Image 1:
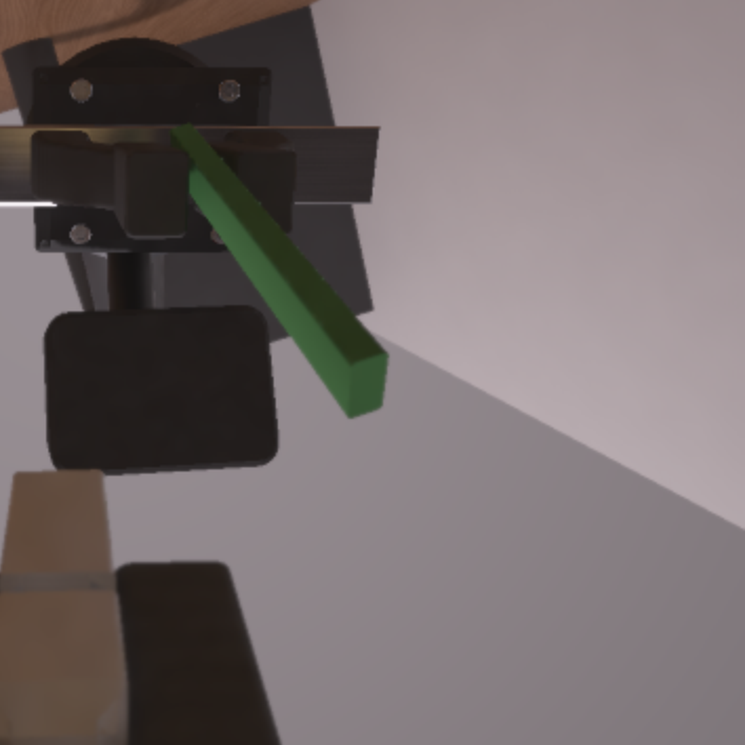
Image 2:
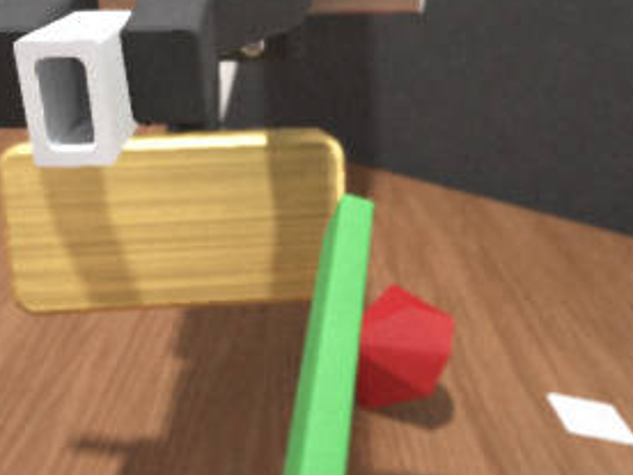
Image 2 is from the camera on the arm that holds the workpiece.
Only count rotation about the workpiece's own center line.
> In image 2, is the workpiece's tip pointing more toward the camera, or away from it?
away
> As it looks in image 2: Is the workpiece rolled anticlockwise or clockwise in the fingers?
clockwise
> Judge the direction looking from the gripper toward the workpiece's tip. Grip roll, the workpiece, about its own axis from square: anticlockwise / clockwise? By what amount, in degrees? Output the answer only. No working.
14.2 degrees clockwise
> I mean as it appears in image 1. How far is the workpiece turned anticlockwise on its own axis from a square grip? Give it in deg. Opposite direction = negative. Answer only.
14.2
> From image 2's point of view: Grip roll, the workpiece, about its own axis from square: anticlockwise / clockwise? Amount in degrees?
14.2 degrees clockwise
